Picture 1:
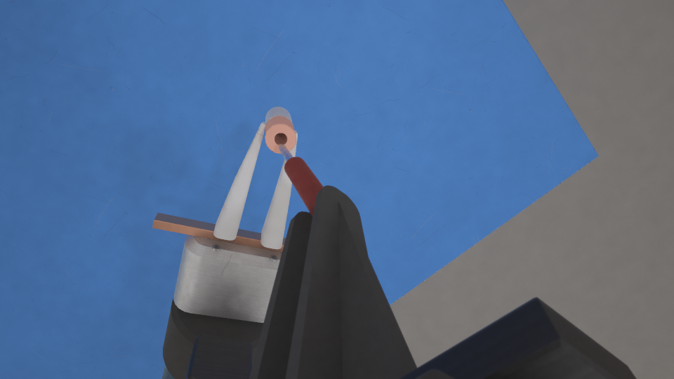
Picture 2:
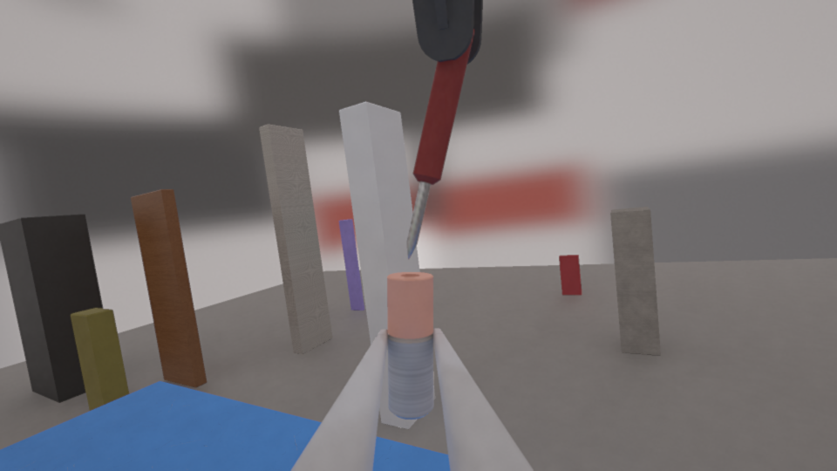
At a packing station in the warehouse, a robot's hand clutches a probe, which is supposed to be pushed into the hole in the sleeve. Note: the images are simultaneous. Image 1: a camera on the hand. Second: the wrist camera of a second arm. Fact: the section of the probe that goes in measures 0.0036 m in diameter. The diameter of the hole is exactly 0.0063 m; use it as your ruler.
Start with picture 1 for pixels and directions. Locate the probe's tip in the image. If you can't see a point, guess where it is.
[279, 143]
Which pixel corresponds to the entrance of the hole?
[280, 139]
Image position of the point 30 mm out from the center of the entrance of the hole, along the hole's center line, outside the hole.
[283, 158]
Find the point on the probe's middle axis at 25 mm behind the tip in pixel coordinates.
[293, 165]
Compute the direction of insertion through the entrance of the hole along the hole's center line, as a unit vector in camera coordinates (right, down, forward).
[-0.17, -0.39, 0.91]
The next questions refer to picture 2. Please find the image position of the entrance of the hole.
[410, 275]
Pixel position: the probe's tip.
[408, 259]
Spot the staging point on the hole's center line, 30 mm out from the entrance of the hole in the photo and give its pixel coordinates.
[409, 182]
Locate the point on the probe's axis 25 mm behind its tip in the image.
[425, 183]
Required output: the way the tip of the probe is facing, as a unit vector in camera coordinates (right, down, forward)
[-0.22, 0.97, 0.08]
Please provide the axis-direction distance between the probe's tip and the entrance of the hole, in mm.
5 mm
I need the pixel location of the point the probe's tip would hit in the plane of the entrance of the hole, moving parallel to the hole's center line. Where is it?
[408, 275]
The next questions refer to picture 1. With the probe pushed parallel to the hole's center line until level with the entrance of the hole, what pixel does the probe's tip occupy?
[279, 140]
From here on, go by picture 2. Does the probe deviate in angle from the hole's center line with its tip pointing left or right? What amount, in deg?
Left, 13 deg
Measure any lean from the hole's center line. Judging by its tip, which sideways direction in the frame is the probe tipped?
Left
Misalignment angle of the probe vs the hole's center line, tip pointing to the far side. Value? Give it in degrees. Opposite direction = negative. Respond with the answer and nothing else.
+2
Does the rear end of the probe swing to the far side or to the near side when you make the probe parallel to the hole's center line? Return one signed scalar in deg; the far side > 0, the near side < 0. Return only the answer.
+2
